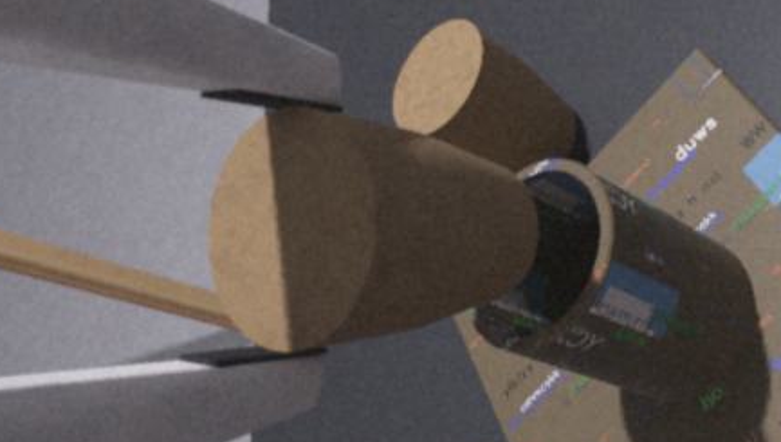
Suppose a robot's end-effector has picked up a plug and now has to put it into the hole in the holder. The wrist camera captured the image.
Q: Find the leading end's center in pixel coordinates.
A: [481, 231]
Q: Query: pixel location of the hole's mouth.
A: [532, 251]
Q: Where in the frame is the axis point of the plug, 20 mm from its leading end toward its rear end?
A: [395, 229]
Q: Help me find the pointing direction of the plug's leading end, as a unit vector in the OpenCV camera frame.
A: [0.52, 0.10, 0.85]
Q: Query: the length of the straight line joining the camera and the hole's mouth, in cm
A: 15.4 cm
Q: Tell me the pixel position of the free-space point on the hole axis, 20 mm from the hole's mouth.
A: [445, 213]
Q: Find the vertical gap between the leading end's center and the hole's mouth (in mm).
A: 10.6
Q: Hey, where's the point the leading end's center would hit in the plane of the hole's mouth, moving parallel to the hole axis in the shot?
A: [525, 251]
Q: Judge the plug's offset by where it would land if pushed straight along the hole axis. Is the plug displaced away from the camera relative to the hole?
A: Yes
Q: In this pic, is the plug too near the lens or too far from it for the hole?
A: Too far
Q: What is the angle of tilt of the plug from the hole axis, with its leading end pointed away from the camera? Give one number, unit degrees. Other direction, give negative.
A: 14
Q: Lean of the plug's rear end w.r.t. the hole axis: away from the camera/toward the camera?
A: toward
